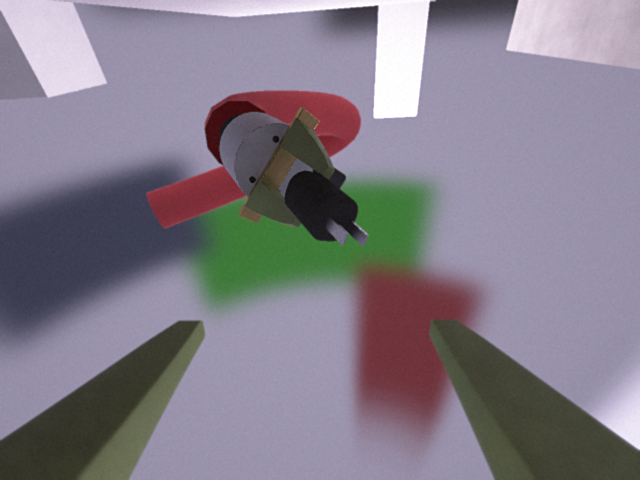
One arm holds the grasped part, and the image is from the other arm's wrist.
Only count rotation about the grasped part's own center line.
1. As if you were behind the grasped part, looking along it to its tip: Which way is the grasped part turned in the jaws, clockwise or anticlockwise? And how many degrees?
17° clockwise
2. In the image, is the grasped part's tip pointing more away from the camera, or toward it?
toward
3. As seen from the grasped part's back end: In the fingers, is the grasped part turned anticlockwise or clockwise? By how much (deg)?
17° clockwise
